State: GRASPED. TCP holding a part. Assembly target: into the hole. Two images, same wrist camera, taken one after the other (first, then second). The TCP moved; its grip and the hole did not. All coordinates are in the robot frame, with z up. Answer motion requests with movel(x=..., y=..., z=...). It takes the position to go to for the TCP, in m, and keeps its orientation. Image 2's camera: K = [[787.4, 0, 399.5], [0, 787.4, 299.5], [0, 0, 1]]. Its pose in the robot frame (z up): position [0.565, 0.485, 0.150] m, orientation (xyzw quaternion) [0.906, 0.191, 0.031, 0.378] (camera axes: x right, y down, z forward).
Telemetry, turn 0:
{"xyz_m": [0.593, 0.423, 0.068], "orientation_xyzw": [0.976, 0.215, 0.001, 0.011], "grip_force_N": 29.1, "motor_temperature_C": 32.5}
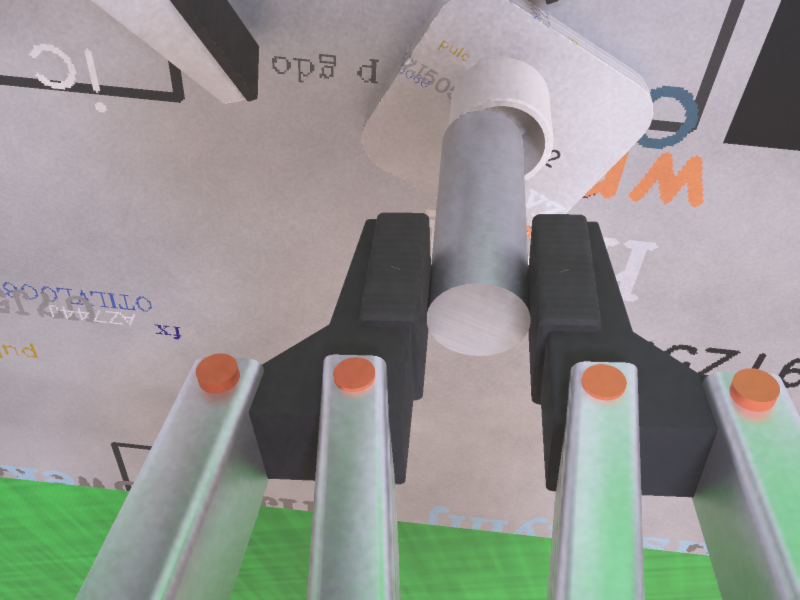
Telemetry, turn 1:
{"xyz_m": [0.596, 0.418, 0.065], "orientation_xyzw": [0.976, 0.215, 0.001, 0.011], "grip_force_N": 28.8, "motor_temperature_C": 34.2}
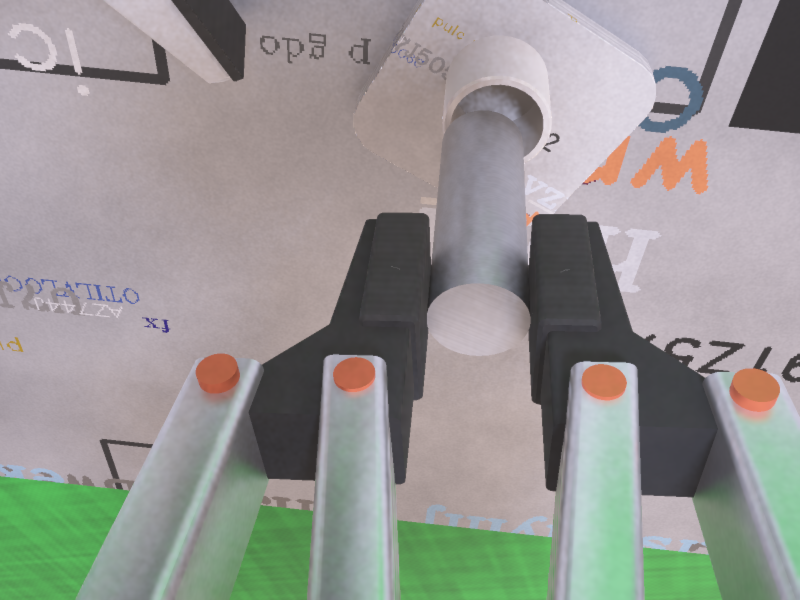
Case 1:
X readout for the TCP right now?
0.596
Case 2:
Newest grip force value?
28.8 N
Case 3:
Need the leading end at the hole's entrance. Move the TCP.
movel(x=0.597, y=0.422, z=0.064)
